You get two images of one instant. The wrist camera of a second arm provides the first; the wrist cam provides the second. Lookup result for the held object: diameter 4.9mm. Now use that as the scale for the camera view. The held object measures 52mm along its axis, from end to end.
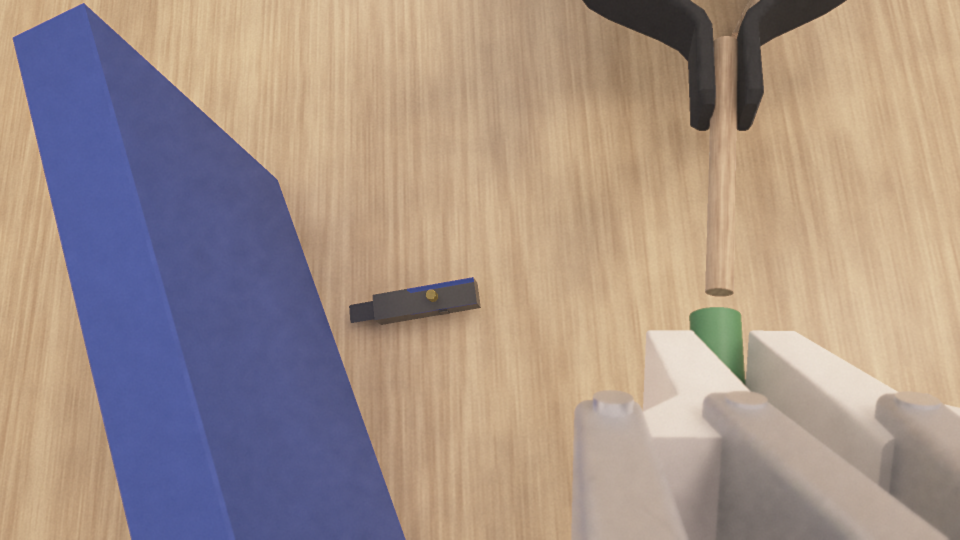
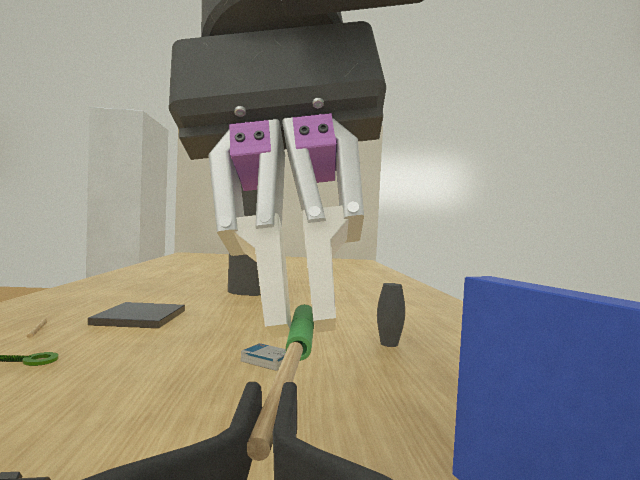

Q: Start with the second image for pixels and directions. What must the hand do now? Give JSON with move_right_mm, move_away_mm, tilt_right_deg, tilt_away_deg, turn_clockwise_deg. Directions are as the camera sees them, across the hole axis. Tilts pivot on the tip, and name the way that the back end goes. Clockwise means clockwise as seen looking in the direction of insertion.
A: {"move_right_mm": 0.9, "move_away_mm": 1.5, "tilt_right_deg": 4, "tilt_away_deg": 4, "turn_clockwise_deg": 0}

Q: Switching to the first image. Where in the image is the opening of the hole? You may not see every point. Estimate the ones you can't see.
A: [714, 315]

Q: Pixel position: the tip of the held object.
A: [719, 292]

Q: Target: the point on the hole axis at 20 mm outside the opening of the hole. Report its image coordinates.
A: [710, 216]

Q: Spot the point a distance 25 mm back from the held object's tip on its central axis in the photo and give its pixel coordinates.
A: [722, 166]

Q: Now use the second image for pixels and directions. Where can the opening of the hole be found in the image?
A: [298, 348]

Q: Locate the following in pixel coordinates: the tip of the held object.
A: [295, 349]

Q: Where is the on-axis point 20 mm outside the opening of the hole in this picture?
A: [292, 379]

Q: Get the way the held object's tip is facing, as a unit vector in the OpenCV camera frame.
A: [0.08, -0.10, 0.99]

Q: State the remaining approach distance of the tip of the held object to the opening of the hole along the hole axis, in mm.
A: 3.9 mm

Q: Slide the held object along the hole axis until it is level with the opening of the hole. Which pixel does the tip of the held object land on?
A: [296, 344]

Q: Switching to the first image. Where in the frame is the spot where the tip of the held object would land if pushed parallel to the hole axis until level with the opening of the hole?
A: [720, 312]

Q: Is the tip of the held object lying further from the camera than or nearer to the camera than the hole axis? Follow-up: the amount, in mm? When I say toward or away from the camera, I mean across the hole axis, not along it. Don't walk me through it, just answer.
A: nearer, 1.5 mm
